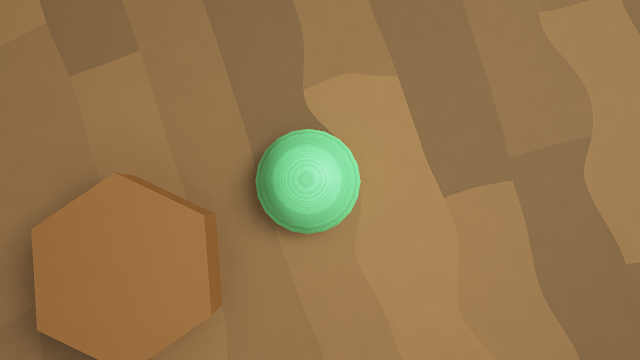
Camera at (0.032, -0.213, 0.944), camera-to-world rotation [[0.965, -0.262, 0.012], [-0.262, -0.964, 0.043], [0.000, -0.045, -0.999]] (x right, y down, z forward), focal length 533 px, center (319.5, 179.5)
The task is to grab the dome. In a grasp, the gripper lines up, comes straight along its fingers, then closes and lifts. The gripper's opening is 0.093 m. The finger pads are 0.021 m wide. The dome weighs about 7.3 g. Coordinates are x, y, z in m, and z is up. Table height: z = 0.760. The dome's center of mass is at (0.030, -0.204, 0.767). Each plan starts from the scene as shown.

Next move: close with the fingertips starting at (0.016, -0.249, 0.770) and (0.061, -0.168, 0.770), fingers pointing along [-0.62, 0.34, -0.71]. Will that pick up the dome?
No

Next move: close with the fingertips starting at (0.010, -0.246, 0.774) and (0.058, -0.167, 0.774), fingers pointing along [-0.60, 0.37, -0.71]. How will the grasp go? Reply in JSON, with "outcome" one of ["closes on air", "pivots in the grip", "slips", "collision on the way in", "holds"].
{"outcome": "slips"}
